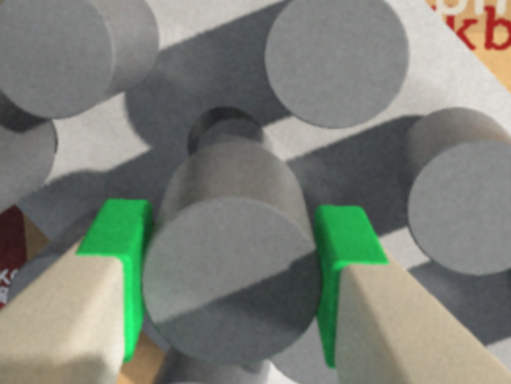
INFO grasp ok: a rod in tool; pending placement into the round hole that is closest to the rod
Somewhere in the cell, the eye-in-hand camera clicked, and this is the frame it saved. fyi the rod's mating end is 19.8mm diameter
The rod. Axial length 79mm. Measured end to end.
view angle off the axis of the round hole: 16°
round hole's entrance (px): (226, 145)
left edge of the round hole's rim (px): (187, 144)
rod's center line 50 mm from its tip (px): (233, 221)
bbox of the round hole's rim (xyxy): [187, 106, 265, 183]
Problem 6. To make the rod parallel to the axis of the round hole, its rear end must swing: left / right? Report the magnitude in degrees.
left, 8°
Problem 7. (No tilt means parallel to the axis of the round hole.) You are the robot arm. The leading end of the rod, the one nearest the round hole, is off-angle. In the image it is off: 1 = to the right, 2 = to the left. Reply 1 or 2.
2
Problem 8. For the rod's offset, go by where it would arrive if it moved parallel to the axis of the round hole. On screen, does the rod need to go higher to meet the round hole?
Yes
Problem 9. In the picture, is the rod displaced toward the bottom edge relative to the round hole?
Yes
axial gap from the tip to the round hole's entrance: 8.1 mm
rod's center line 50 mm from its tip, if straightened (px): (194, 218)
